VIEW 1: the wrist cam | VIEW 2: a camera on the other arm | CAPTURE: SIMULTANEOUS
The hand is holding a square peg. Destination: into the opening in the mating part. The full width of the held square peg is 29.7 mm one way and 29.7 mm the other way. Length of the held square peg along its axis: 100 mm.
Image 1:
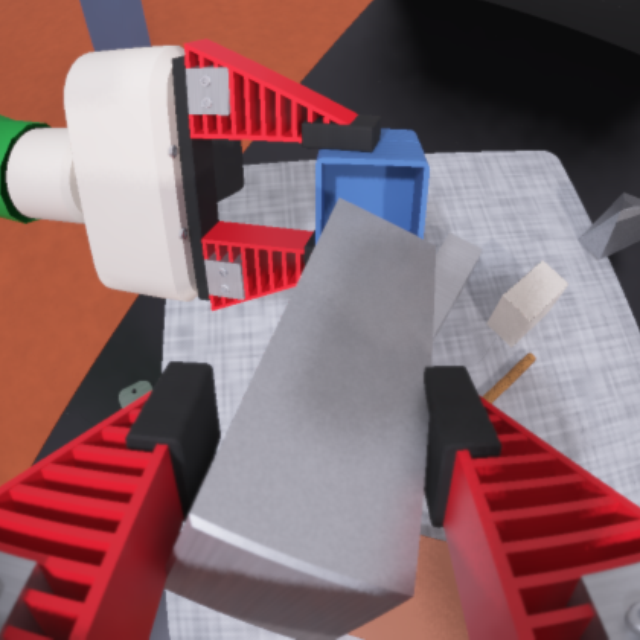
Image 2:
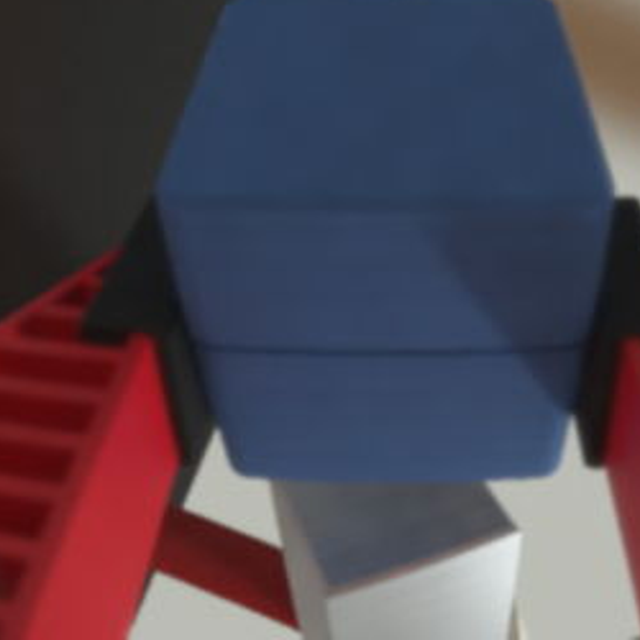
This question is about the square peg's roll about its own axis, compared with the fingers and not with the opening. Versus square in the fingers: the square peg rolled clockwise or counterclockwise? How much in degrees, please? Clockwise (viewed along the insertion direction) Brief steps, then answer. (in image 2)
Across its tip, its midline runs from (297, 517) to (469, 463)
Square in the fingers, that would run from (293, 489) to (479, 490)
So it's rolled about 23° clockwise
Final answer: clockwise, 23 degrees
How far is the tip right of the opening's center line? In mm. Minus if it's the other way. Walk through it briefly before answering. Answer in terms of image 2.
Tip at (385, 491), opening at (394, 356)
Gap along the axis ≈ 31.1 mm
Pushed straight in, it lands at (378, 369)
Its miss has a component of 17.0 px left
Scale that way ≈ 8.05 px/mm
Offset = 17.0 / 8.05 = 2.1 mm
Final answer: -2.1
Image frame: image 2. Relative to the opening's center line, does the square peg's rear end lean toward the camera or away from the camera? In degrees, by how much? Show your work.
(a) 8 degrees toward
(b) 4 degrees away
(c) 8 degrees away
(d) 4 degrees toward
Tip at (385, 491)
30 mm back along its center line: (391, 591)
If it were straight, that would be at (391, 571)
The difference has a component of 21.5 px toward the camera
At about 4.87 px/mm, that's 21.5 / 4.87 = 4.4 mm
Its rear end leans asin(4.4 / 30) = 8° that way, so its tip points away from the camera
Final answer: a
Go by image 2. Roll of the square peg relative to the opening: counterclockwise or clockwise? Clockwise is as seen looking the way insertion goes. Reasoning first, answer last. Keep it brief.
Across its tip, its midline runs from (297, 517) to (469, 463)
Matched to the opening, that would run from (293, 489) to (479, 490)
So it's rolled about 23° clockwise
Final answer: clockwise
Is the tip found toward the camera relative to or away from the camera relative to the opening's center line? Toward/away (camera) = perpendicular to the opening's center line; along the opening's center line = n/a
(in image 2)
toward
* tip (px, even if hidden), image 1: (365, 261)
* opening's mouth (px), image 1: (370, 212)
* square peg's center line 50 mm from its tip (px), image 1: (332, 377)
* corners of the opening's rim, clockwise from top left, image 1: (321, 163), (424, 167), (415, 257), (321, 254)
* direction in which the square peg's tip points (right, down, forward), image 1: [0.16, -0.47, 0.87]
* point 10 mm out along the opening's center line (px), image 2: (396, 401)
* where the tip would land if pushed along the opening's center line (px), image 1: (364, 217)
